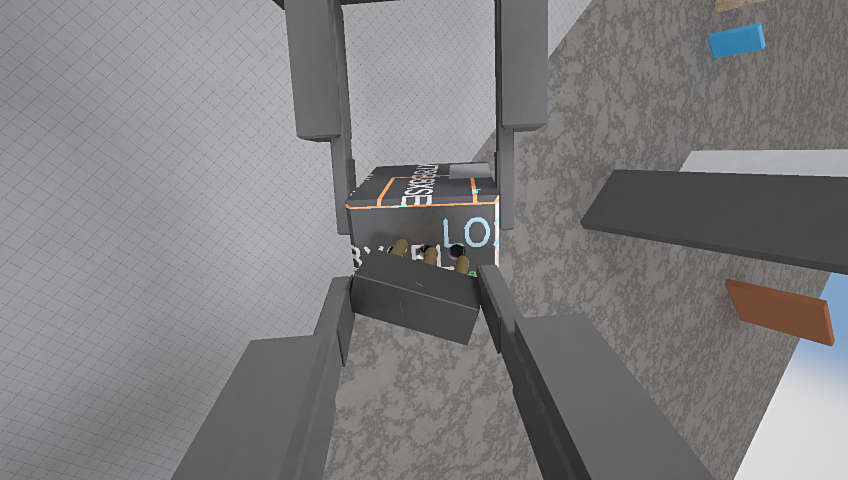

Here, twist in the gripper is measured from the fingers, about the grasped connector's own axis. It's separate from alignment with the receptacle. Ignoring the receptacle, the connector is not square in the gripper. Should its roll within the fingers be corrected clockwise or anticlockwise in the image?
Anticlockwise
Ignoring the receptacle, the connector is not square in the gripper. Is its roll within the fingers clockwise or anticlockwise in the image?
Clockwise
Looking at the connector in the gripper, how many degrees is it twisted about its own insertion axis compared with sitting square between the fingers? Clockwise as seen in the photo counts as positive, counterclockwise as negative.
16°
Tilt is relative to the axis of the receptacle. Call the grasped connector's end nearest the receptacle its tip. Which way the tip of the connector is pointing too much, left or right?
It points too much to the right.
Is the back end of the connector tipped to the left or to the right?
left
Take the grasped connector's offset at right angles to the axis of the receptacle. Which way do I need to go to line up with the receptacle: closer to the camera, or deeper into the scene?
Deeper into the scene.
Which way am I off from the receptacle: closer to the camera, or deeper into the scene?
Closer to the camera.
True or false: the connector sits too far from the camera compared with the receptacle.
False
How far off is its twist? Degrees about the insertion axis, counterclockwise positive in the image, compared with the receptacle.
-16
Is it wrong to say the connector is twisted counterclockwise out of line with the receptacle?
Yes
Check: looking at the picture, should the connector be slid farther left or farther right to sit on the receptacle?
Farther left
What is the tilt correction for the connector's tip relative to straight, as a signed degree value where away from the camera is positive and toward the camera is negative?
+2°
